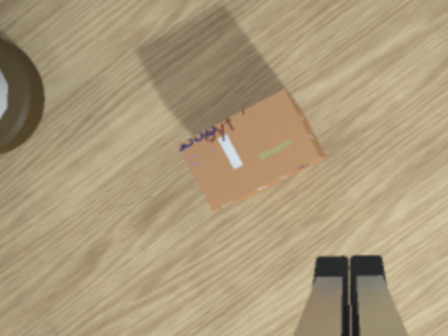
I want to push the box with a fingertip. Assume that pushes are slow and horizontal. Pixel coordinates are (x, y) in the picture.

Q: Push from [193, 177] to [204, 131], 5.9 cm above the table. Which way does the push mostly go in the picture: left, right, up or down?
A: up

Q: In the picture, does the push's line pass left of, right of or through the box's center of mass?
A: Left of it

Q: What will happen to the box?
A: It slides, and turns clockwise by about 25° (seen from above).
